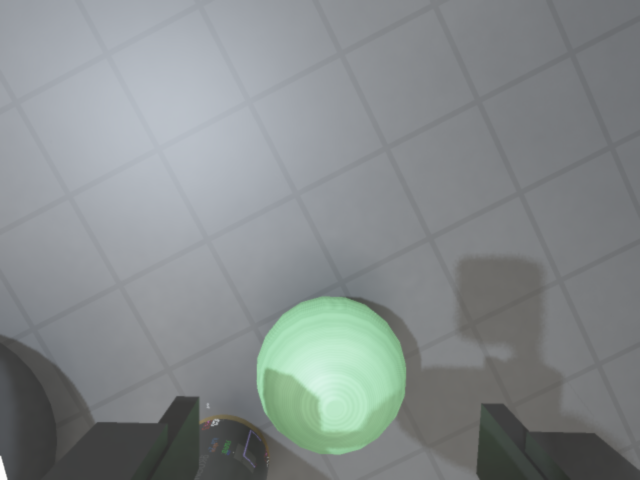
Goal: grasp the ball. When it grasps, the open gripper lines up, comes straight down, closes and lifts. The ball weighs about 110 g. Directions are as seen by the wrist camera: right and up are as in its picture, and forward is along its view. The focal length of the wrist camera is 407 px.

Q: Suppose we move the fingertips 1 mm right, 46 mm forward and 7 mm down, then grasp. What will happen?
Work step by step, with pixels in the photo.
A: Open fingertips: (234, 396) and (437, 401)
Their height above the table: 61 mm
Way in: clear.
The fingers overlap it by 11 mm from their tips.
They meet a corner or a slope.
That's too steep for friction to hold.
Answer: It slips out of the fingers as they lift.

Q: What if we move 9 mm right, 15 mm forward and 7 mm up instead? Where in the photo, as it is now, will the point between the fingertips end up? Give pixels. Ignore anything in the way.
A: (363, 392)

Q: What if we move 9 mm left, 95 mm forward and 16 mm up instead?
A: (314, 319)
